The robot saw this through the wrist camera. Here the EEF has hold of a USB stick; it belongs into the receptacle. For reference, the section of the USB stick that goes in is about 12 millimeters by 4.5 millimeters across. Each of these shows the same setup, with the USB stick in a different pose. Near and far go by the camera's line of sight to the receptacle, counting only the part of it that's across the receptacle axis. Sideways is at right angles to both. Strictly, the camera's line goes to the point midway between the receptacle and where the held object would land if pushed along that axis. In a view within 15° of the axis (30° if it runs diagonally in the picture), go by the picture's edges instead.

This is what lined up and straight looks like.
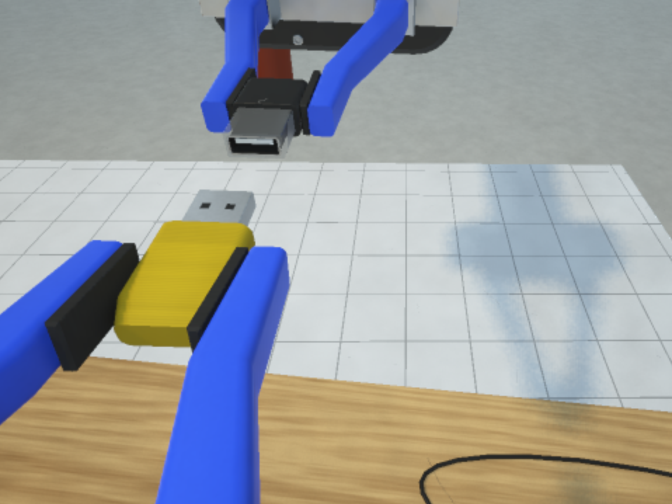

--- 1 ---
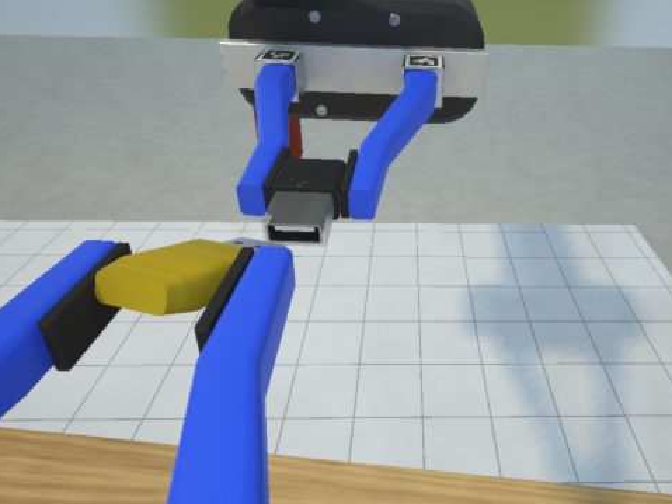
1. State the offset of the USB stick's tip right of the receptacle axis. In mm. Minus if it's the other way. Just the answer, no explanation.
-5
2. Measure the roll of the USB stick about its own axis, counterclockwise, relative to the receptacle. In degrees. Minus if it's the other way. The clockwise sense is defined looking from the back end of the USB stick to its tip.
0.0

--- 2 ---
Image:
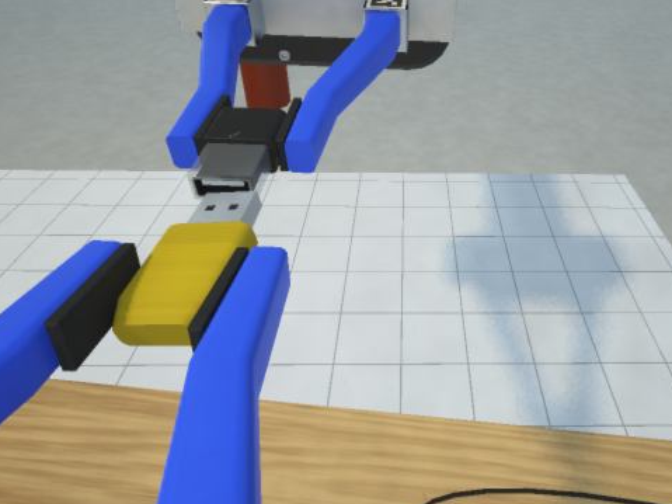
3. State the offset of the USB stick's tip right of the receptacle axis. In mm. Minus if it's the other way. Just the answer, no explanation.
3
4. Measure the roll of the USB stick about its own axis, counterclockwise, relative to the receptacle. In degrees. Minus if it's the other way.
8.4

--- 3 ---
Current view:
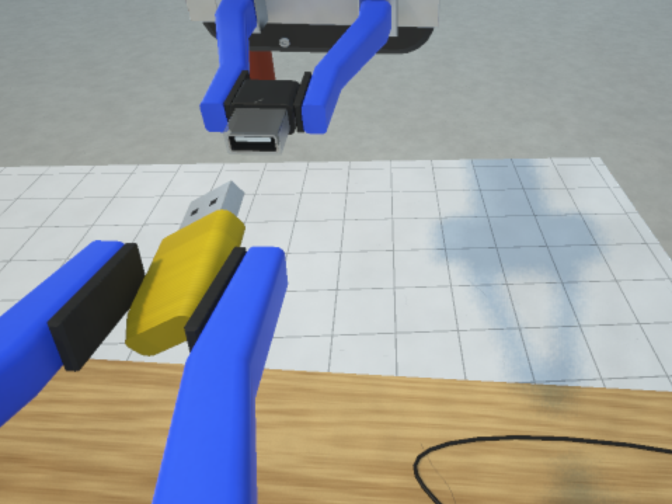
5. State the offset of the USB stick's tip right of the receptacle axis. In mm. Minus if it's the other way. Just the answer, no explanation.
-2
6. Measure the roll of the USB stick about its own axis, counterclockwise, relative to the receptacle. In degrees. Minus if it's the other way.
30.9

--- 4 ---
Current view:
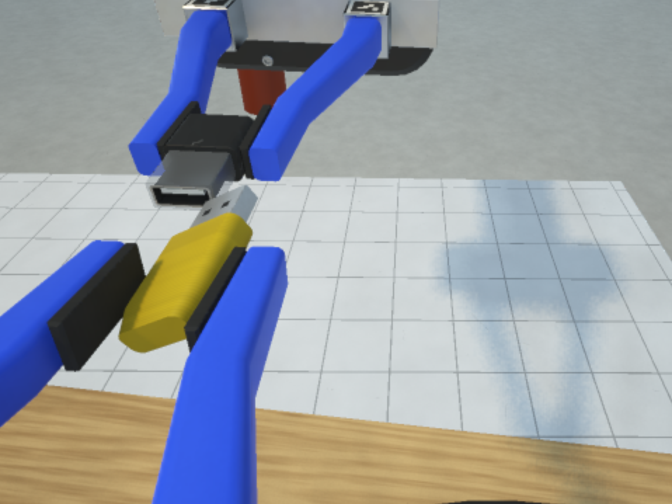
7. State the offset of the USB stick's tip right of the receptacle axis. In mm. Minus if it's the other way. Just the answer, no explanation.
9
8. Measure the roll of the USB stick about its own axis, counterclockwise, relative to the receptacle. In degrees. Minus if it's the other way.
29.3

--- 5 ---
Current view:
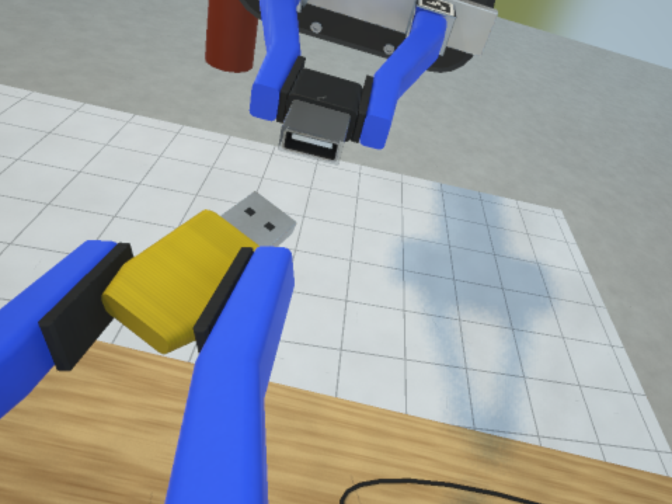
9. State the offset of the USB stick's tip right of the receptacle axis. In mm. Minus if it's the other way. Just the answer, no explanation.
-3
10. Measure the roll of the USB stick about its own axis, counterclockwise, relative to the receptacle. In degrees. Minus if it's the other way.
-10.2

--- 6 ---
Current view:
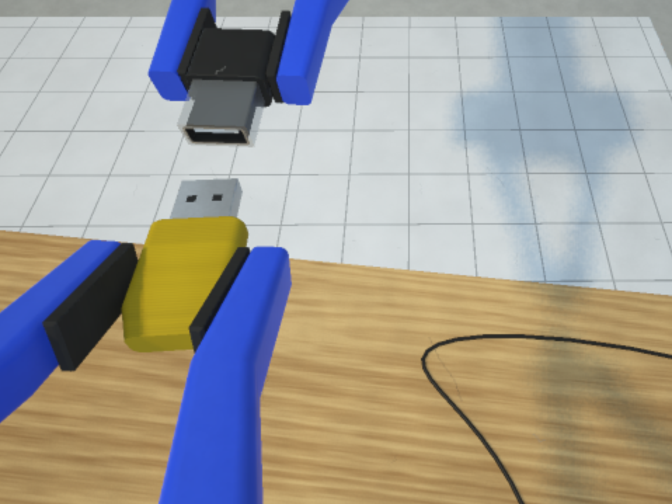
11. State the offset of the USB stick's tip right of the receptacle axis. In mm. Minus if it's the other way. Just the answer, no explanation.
2
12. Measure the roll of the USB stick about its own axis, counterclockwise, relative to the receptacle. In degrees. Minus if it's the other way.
-0.4

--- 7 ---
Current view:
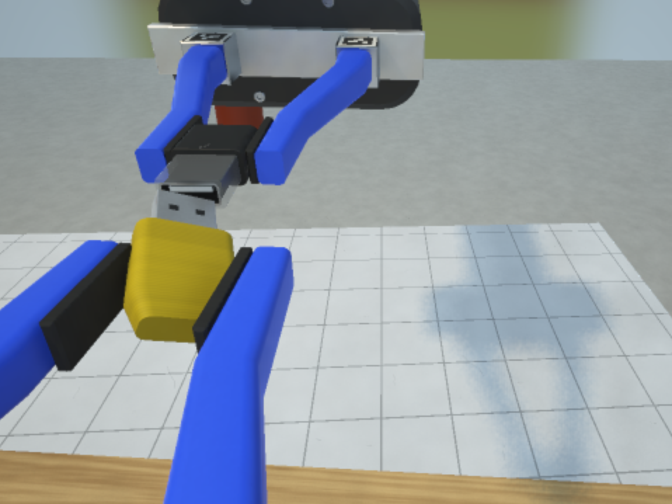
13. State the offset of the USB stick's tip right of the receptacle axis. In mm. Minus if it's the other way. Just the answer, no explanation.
0
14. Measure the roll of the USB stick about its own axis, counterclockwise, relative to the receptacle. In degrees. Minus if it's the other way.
-27.7
